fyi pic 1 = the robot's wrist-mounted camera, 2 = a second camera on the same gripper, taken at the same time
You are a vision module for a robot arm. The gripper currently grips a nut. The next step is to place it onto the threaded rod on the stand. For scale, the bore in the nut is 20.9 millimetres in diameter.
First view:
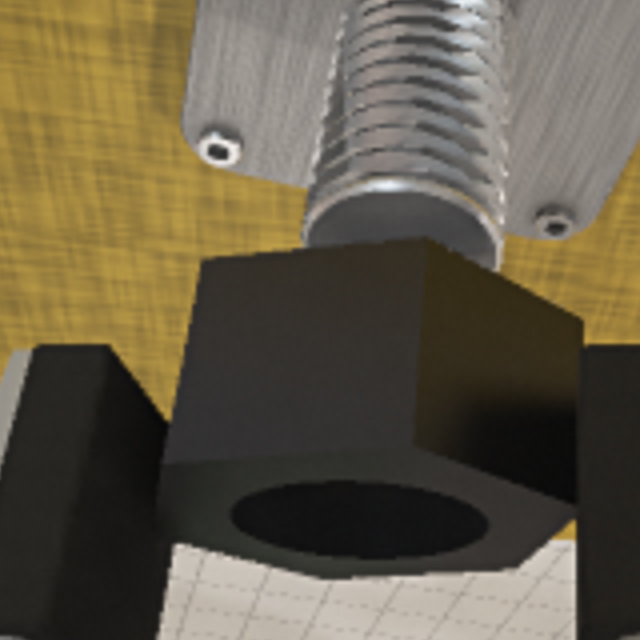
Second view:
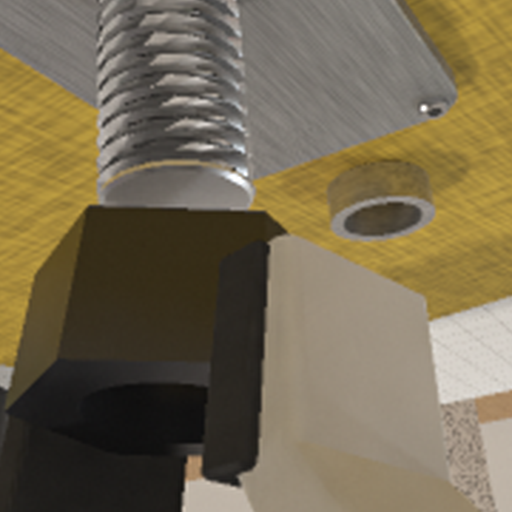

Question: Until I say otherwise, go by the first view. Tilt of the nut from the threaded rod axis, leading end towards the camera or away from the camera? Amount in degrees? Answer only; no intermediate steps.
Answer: towards, 10 deg

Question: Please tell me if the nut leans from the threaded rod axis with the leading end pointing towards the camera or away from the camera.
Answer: towards

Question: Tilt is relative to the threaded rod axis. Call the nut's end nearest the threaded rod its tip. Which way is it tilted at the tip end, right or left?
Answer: left

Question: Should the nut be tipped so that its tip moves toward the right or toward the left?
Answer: Its tip should move toward the right.

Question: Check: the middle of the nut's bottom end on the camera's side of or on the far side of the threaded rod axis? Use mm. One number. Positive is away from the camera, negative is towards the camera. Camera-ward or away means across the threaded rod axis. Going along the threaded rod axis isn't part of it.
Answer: -1

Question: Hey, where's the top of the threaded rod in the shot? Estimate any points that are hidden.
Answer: x=402, y=254

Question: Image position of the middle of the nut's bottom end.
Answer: x=379, y=334

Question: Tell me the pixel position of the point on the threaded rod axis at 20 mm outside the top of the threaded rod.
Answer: x=380, y=437

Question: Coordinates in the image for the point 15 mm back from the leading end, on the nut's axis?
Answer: x=363, y=499

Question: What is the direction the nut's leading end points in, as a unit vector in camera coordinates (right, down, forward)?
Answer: [0.00, -0.84, 0.54]

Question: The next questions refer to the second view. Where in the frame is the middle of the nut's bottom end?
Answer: x=191, y=277

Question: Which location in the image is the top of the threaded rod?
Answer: x=177, y=204

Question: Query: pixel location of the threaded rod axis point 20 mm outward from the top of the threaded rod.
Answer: x=184, y=360

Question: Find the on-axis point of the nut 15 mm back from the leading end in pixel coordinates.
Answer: x=178, y=398

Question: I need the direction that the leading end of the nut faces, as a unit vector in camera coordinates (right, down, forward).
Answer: [0.00, -0.84, 0.54]

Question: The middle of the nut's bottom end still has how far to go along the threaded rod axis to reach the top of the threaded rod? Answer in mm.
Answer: 10 mm

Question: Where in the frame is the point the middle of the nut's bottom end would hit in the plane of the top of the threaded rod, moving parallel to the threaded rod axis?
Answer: x=187, y=202

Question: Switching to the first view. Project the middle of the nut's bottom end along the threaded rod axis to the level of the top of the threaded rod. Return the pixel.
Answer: x=389, y=249

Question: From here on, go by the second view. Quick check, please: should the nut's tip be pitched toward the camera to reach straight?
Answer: Yes

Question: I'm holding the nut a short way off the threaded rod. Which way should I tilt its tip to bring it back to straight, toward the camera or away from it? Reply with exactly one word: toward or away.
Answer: toward
